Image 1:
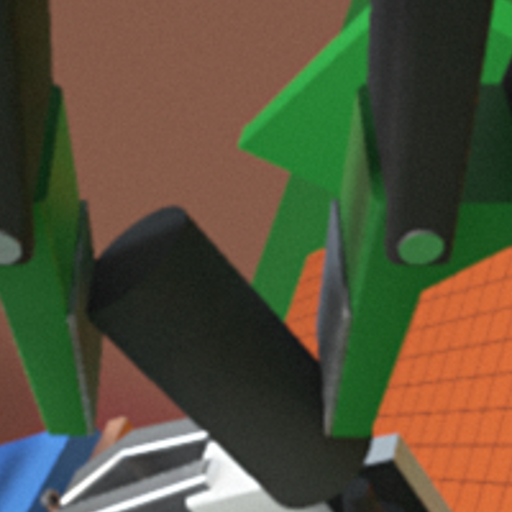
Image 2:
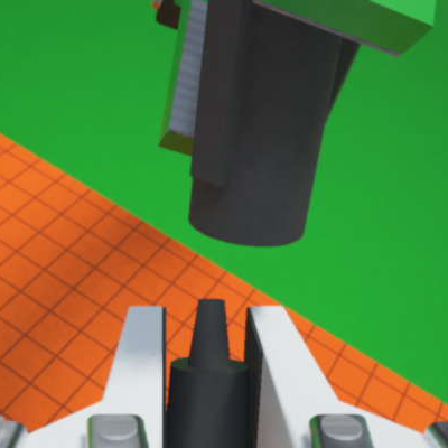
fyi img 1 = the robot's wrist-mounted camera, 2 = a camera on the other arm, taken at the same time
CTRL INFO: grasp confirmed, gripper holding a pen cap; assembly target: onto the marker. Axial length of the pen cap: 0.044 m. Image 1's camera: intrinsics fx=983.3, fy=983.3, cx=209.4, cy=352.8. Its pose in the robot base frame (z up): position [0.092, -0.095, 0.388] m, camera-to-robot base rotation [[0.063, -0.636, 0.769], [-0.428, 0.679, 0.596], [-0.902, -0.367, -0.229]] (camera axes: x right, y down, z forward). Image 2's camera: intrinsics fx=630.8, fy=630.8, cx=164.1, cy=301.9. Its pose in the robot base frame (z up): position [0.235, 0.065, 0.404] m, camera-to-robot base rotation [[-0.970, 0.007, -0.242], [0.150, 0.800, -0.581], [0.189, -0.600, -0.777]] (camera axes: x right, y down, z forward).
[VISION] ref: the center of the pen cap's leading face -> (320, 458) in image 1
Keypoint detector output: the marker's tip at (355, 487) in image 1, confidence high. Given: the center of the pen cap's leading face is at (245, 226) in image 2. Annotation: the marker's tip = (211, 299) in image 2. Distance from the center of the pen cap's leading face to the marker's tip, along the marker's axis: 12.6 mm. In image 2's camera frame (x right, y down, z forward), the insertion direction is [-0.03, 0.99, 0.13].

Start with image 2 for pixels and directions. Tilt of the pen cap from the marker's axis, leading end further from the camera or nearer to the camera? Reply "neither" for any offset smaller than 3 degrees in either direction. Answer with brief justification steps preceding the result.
If it were straight, the pen cap would be seen about 90° from end-on
It's seen about 71° from end-on
Its tail end leans 90 - 71 = 19° nearer to the camera, so its leading end points further from the camera
=> further
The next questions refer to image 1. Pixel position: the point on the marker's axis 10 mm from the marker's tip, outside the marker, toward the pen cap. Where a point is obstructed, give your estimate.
(340, 445)
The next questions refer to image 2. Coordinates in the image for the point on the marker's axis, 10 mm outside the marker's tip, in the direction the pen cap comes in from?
(213, 240)
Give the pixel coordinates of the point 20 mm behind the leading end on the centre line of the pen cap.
(264, 100)
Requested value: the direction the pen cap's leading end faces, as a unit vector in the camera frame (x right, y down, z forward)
[-0.08, 0.89, 0.44]
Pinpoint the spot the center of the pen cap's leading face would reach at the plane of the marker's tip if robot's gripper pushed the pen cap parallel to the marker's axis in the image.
(242, 301)
